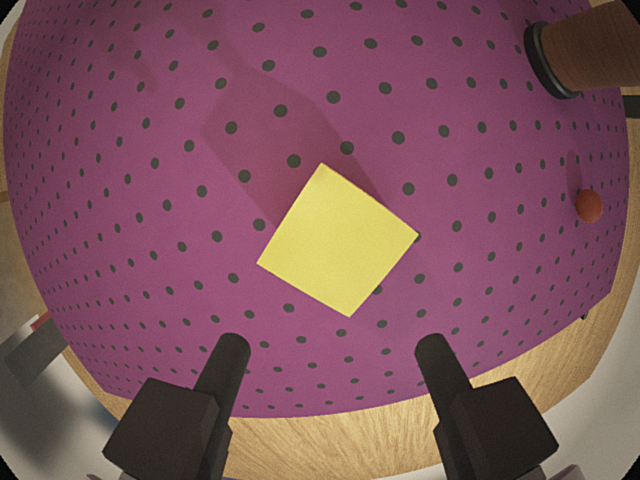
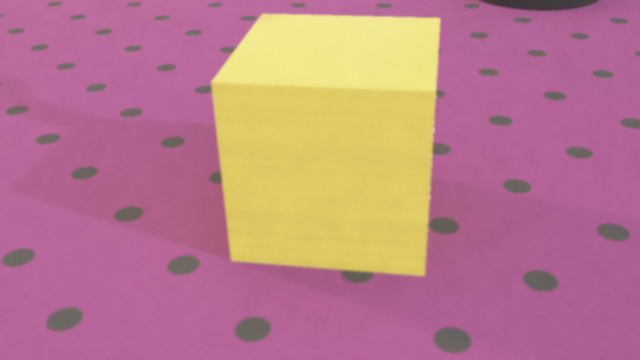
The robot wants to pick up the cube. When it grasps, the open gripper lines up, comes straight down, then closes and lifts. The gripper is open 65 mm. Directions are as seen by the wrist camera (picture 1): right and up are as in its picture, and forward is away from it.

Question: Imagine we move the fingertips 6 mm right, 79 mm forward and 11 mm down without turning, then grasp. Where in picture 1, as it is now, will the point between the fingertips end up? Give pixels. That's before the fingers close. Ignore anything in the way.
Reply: (335, 314)

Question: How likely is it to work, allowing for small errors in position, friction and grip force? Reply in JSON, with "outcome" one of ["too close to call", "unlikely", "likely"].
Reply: {"outcome": "unlikely"}
